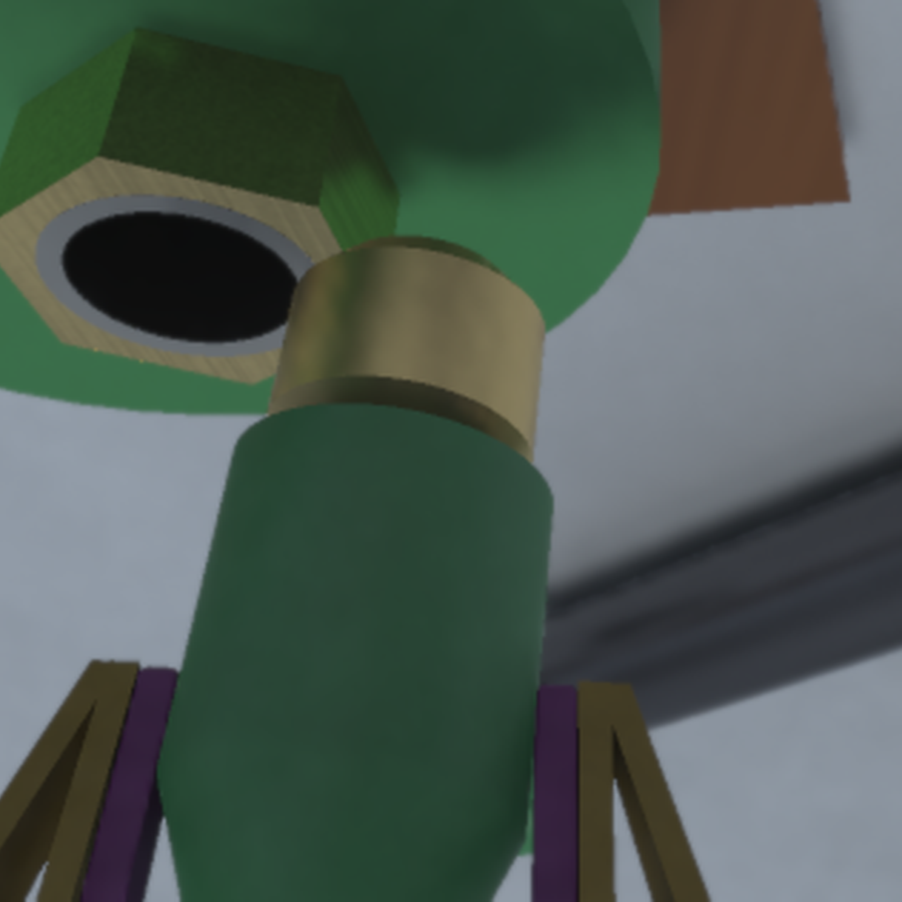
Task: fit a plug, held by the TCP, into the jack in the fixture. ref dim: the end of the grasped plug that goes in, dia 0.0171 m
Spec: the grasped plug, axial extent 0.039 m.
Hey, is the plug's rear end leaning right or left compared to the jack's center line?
left

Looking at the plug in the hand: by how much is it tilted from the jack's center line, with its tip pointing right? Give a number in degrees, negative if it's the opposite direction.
2

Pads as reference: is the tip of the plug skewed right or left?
right

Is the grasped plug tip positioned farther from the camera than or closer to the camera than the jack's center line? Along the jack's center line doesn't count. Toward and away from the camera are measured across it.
closer

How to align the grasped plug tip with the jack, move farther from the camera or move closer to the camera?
farther

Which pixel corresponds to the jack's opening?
(181, 280)

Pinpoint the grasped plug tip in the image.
(423, 284)

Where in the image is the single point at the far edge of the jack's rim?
(176, 339)

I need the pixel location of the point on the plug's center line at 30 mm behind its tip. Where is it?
(345, 771)

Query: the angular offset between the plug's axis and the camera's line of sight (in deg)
59°

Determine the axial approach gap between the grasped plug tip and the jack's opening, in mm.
2.6 mm

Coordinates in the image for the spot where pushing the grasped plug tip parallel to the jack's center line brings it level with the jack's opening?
(427, 251)

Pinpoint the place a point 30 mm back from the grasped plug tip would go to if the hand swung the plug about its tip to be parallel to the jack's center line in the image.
(367, 775)

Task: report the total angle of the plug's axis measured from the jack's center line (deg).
2°
